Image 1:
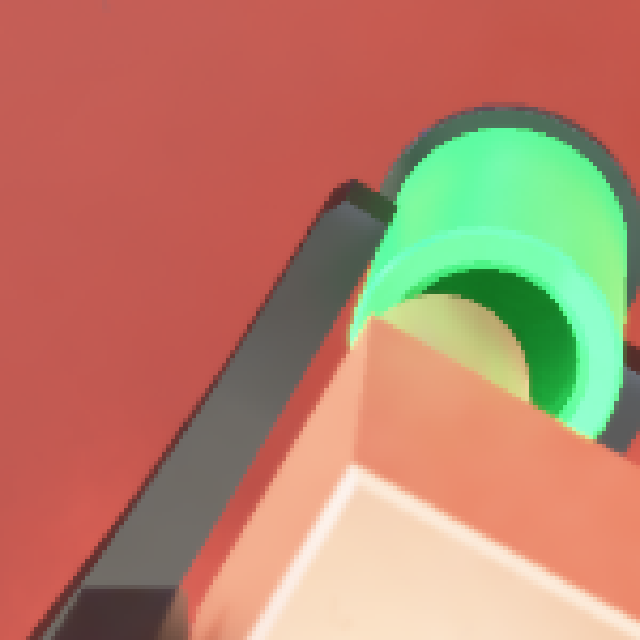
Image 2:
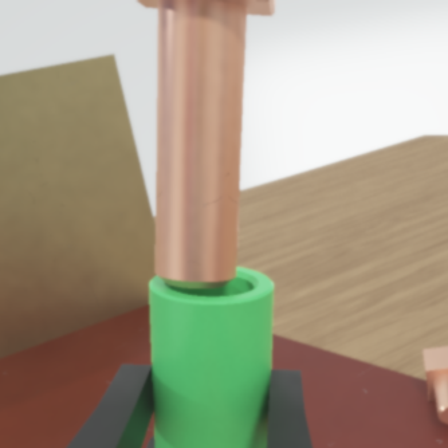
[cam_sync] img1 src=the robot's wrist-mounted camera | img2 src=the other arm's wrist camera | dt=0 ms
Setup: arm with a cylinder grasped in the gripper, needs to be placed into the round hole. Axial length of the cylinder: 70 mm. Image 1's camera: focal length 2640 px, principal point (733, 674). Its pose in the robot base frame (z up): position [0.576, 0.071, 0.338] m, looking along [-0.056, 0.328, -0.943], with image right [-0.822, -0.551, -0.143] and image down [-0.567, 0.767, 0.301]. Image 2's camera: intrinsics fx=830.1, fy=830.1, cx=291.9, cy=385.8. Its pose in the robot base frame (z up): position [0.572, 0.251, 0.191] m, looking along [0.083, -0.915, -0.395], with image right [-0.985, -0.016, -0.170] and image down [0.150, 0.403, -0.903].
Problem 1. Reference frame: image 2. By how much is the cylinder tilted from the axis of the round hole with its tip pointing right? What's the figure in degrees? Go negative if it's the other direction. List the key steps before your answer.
Tip at (195, 281)
30 mm back along its center line: (201, 73)
If it were straight, that would be at (193, 73)
The difference has a component of 7.2 px right
At about 7.18 px/mm, that's 7.2 / 7.18 = 1.0 mm
Its tail end leans asin(1.0 / 30) = 2° that way, so its tip points left
Answer: -2

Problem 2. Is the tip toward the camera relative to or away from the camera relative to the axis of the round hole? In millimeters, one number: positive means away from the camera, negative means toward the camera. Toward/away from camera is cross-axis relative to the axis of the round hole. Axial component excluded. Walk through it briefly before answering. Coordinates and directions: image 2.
Image 2: tip at (195, 281), round hole at (211, 281)
Image 1: tip at (439, 376), round hole at (485, 361)
Let g be the gap along the axis, d the offset away from image 2's camera, and s the offset to the right in image 2
s ≈ -2.5 mm
In image 2 it looks 0.0 mm out along the axis: 0.95 g + 0.3 d = 0.0
In image 1 it looks 1.7 mm out along the axis: 0.32 g - 0.92 d + 0.23 s = 1.7
Solving: g = 0.7 mm, d = -2.2 mm
Answer: -2.2

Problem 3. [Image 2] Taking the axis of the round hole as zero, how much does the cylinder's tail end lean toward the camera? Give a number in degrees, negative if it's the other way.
-6
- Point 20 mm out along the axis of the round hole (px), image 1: (466, 460)
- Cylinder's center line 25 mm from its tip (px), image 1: (438, 475)
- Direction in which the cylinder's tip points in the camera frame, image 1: [-0.10, -0.35, 0.93]
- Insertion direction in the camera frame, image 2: [-0.04, 0.91, 0.42]
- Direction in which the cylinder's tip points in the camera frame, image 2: [-0.06, 0.95, 0.32]
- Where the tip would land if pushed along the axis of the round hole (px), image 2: (195, 286)
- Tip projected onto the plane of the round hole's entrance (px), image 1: (440, 373)
